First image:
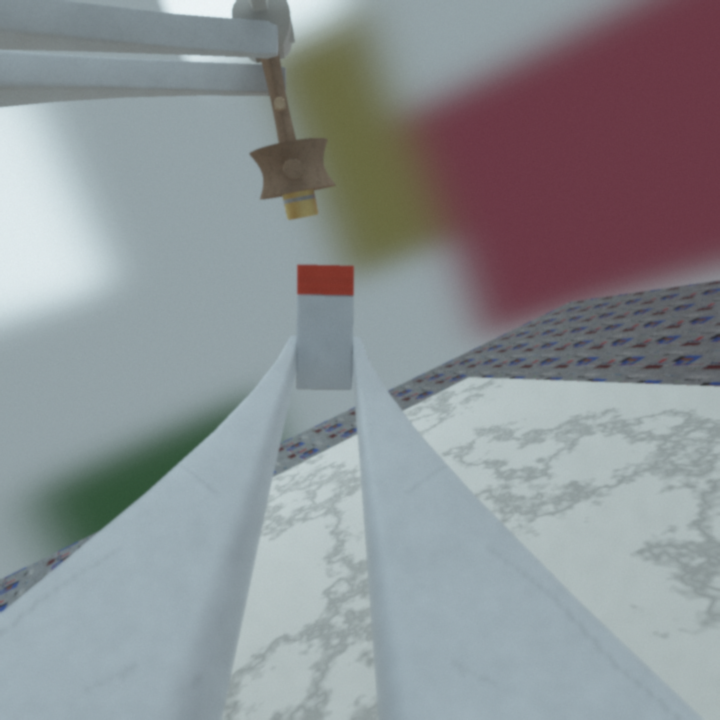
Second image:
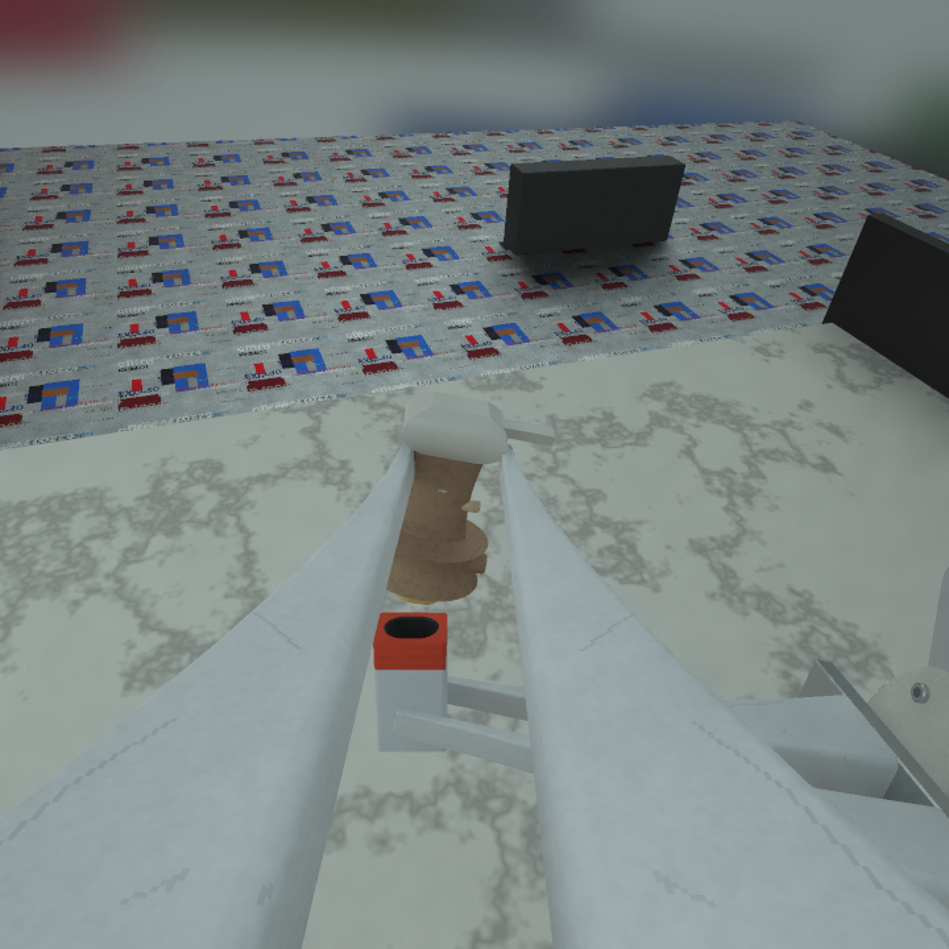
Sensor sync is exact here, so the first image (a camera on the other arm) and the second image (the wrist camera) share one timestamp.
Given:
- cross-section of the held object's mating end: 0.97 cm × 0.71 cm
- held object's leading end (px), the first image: [303, 217]
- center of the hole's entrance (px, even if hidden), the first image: [326, 268]
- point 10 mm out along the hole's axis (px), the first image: [326, 224]
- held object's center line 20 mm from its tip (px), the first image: [283, 122]
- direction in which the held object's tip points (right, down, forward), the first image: [0.18, 0.94, 0.29]
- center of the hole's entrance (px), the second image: [411, 627]
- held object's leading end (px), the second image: [417, 592]
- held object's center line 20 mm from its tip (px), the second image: [436, 511]
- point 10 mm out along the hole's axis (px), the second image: [410, 584]
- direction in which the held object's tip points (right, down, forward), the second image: [-0.21, 0.84, 0.49]
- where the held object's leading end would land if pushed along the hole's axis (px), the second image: [418, 640]
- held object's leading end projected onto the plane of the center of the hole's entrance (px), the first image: [302, 266]
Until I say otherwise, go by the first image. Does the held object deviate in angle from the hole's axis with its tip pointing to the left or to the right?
right
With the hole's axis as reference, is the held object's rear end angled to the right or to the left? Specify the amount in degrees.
12° left
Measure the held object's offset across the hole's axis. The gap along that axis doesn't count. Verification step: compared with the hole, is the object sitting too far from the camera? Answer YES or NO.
NO
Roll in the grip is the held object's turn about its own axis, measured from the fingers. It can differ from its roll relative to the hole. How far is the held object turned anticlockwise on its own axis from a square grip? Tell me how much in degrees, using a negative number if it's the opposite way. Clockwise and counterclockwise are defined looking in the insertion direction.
1
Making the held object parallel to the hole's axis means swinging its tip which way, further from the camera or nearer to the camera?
nearer
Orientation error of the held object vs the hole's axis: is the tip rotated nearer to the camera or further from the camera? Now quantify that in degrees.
11° further
